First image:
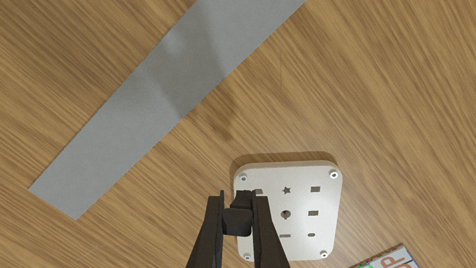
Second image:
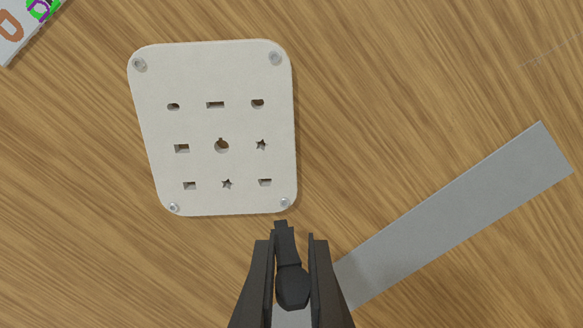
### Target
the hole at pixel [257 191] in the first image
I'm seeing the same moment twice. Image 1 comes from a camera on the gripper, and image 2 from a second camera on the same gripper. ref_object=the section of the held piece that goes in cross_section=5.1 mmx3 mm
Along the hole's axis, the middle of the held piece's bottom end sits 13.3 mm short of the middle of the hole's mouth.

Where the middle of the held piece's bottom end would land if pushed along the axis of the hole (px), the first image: [246, 176]
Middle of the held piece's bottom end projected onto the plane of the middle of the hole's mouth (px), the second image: [281, 203]
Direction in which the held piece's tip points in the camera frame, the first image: [0.17, -0.20, 0.96]

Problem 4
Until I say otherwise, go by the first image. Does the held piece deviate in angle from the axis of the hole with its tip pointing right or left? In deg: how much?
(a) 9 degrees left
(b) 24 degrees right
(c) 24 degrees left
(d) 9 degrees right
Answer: d
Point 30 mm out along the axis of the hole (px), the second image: [258, 228]

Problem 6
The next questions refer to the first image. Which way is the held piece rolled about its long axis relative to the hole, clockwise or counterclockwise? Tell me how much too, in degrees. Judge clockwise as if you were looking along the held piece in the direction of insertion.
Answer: Clockwise, 2 degrees
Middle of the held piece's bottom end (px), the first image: [247, 192]
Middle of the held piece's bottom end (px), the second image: [280, 222]
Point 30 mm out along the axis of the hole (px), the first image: [262, 234]
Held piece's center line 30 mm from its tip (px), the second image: [294, 296]

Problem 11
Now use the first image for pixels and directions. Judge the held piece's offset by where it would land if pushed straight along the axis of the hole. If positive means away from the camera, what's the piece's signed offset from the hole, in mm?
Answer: -10.2 mm
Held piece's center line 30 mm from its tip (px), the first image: [235, 225]

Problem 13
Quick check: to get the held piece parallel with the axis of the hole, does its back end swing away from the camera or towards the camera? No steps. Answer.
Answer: Away

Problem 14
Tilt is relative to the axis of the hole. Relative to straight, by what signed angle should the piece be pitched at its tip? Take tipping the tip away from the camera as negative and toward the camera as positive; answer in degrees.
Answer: +15°

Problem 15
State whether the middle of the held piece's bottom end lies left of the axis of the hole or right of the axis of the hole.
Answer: Left

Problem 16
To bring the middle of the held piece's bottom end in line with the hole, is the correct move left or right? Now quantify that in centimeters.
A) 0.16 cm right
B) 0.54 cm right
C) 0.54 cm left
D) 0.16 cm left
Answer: B
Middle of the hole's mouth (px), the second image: [265, 182]
